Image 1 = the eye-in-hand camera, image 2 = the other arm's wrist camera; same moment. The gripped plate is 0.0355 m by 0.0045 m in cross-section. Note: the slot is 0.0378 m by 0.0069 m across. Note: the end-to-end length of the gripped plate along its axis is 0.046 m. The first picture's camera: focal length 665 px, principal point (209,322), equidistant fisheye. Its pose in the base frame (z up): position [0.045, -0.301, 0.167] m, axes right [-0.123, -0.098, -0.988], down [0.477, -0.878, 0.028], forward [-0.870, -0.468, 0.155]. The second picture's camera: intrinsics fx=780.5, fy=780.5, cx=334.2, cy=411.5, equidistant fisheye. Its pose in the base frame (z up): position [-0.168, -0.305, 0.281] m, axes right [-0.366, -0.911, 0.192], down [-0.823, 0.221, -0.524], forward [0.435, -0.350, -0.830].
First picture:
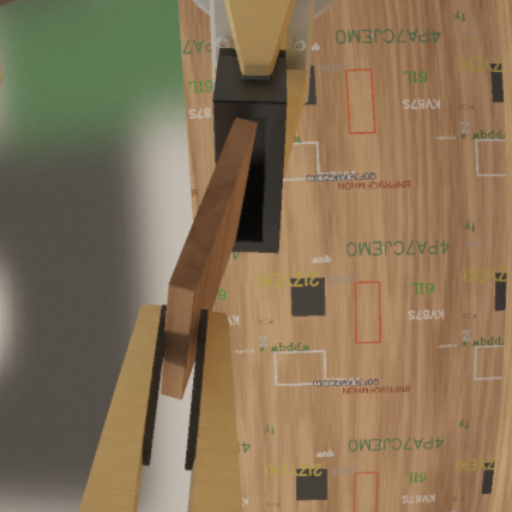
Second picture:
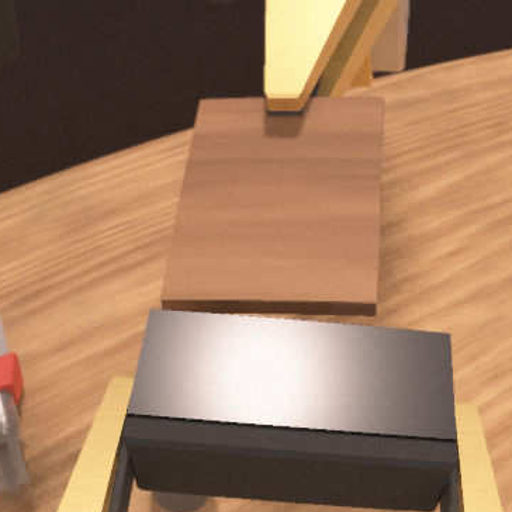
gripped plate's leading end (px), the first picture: (235,182)
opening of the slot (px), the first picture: (249,184)
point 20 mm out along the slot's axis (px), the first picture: (245,246)
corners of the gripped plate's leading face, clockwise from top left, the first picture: (235,116), (257,122), (235,238), (217,233)
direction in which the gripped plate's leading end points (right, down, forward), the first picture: [0.26, -0.78, 0.58]
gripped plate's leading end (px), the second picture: (267,308)
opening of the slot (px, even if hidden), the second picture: (298,348)
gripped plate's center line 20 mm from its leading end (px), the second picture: (278,209)
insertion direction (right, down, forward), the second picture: [-0.04, 0.84, -0.54]
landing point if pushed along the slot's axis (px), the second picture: (264,335)
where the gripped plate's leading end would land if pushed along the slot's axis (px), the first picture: (237,166)
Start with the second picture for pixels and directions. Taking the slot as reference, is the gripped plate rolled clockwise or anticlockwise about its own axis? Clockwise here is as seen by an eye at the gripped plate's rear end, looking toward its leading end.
clockwise
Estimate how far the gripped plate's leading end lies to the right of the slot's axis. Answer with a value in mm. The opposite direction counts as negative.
-5.6
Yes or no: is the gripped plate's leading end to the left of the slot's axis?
yes
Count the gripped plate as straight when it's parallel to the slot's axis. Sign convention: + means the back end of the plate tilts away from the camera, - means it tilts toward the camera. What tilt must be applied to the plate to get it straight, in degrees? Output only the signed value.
+10
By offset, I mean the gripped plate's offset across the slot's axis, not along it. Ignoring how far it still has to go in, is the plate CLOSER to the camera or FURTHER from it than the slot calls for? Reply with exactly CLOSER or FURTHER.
CLOSER
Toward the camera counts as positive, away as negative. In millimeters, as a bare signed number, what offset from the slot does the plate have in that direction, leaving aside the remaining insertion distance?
2.6
